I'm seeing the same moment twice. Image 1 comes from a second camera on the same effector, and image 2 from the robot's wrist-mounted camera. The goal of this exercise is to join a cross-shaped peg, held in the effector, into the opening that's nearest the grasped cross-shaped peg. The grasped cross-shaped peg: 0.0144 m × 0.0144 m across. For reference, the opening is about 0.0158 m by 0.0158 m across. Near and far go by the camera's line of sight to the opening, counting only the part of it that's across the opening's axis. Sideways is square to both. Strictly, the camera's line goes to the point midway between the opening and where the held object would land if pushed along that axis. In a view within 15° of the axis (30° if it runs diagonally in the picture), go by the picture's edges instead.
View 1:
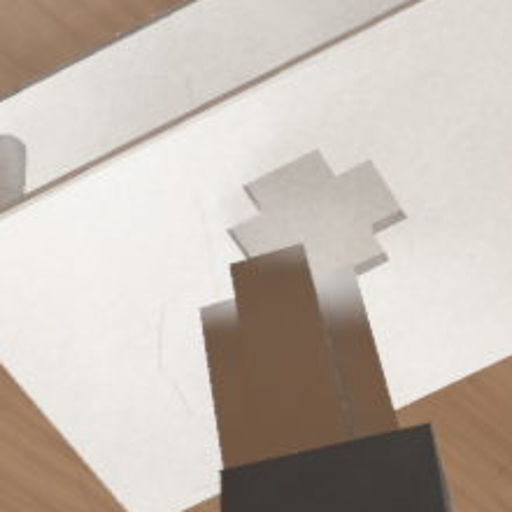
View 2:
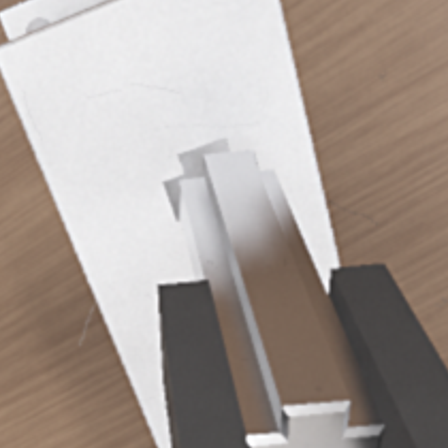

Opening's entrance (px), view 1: [317, 224]
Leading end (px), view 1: [283, 309]
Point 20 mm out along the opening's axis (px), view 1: [342, 362]
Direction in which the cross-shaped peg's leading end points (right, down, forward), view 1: [-0.17, -0.46, 0.87]
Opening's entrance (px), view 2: [213, 186]
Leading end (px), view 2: [225, 192]
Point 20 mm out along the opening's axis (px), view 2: [231, 243]
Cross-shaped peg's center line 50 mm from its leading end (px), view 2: [293, 400]
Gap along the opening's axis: 11.5 mm
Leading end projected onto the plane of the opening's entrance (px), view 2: [215, 162]
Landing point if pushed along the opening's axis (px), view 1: [272, 232]

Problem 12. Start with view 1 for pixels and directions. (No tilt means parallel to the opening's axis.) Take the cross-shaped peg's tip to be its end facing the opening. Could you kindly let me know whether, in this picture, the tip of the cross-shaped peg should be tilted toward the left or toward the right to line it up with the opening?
The tip should be tilted toward the right.

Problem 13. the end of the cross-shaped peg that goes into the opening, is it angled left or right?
left

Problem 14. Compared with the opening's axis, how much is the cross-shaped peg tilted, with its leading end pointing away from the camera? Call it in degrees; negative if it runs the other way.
1

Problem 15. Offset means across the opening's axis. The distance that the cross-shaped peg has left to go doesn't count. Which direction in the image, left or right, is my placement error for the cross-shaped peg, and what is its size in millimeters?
Left, 4.4 mm

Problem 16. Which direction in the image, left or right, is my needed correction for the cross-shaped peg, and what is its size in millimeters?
Right, 4.4 mm

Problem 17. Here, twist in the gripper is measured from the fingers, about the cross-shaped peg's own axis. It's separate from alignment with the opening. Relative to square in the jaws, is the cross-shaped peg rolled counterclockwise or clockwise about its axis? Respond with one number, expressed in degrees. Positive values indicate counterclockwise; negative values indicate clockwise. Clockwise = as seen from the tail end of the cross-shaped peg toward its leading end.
0

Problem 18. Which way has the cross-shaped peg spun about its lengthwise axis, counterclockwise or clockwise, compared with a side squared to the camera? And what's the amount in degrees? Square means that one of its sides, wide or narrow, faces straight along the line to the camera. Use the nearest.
Counterclockwise, 4 degrees

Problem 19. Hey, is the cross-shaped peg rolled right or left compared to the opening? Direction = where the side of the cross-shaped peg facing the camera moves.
Right

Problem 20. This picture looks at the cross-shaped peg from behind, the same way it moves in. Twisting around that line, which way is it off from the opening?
Clockwise.
